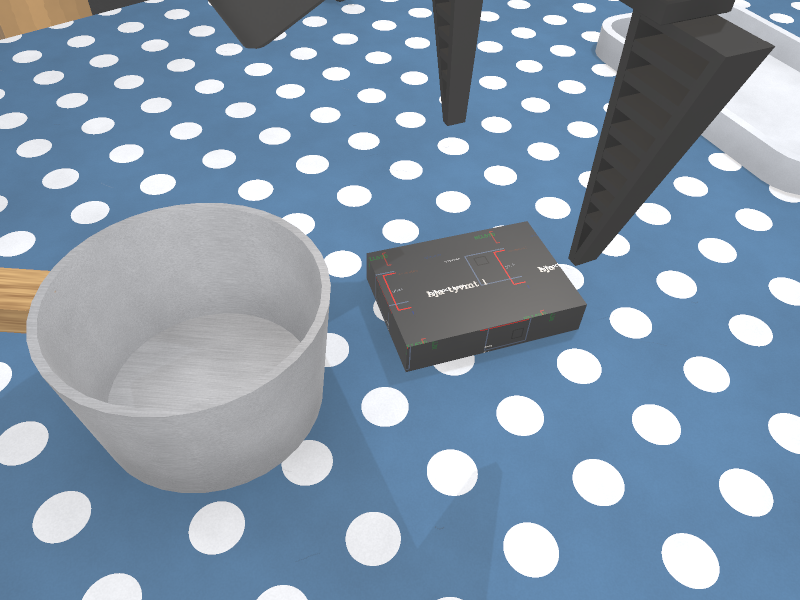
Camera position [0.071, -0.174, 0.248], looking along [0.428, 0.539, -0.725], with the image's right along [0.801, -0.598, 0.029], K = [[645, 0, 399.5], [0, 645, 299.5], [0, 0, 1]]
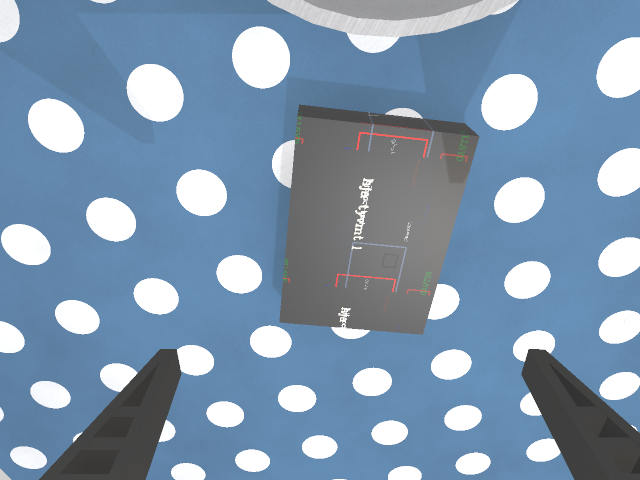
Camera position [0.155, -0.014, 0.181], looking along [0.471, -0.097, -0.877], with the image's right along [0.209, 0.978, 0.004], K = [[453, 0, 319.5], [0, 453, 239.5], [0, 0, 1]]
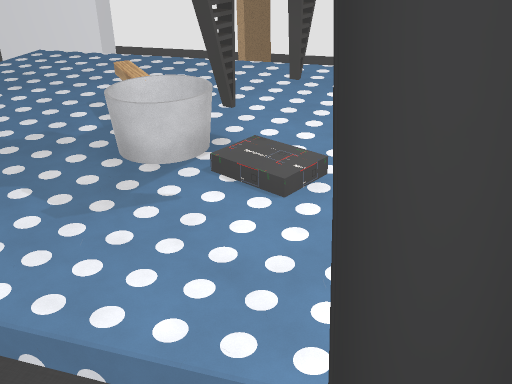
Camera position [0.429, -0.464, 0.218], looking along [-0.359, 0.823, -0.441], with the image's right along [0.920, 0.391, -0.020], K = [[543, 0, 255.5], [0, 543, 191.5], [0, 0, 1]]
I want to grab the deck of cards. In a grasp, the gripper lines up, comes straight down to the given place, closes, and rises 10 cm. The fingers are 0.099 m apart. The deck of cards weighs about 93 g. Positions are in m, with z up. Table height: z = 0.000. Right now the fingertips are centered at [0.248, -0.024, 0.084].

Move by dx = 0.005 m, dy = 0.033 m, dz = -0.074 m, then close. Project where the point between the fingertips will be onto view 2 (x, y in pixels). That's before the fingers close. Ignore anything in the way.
[417, 233]

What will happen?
A finger hits the deck of cards on the way in.

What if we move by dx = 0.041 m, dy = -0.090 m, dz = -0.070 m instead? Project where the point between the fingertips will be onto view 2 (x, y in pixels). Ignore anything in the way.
[173, 349]

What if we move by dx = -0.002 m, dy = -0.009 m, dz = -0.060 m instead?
[318, 254]

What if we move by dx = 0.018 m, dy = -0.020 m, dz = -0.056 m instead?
[303, 305]

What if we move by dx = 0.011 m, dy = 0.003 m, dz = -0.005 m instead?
[368, 374]
